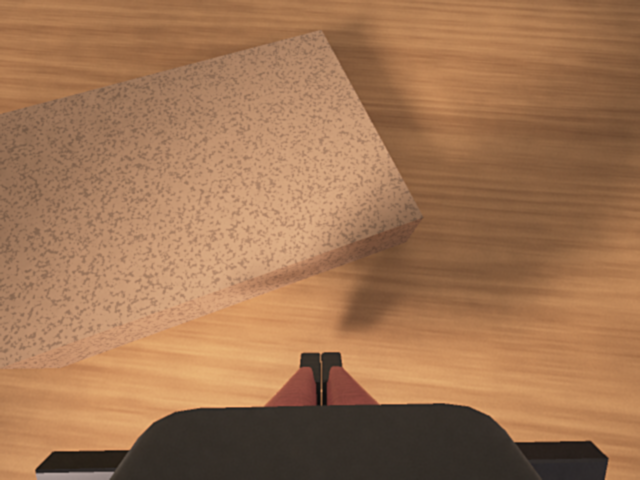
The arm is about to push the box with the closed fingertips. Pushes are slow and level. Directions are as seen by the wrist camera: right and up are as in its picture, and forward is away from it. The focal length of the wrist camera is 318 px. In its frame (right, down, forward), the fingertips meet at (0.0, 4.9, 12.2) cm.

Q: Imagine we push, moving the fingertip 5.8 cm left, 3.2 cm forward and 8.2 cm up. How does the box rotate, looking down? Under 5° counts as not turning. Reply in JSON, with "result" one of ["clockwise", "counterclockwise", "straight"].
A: {"result": "straight"}
